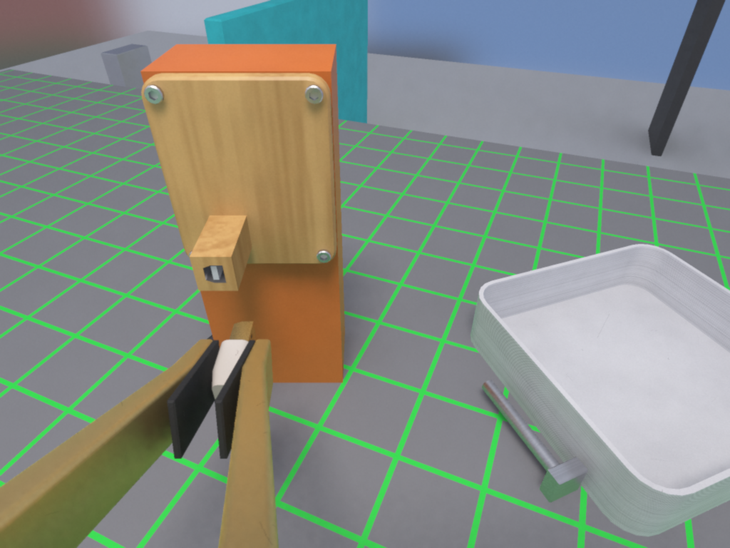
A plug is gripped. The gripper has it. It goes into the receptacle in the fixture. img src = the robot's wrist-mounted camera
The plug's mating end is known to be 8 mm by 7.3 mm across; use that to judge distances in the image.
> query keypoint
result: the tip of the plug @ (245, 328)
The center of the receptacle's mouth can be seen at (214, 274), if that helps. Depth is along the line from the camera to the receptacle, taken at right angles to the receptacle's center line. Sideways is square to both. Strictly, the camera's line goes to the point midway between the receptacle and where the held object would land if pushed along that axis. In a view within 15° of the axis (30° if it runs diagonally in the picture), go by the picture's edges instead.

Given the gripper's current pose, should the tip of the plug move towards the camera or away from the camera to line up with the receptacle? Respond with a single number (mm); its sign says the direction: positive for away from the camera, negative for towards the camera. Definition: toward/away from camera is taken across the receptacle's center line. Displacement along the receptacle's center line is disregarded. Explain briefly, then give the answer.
Leading end at (245, 328), receptacle at (214, 274)
Gap along the axis ≈ 14.6 mm
Pushed straight in, it lands at (252, 303)
Its miss has a component of 16.5 px away from the camera
Scale that way ≈ 1.94 px/mm
Offset = 16.5 / 1.94 = 8.5 mm
=> -8.5
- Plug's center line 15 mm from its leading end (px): (236, 359)
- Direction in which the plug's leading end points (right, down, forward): [0.00, -0.62, 0.79]
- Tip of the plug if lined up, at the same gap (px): (204, 299)
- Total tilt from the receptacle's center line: 0 deg
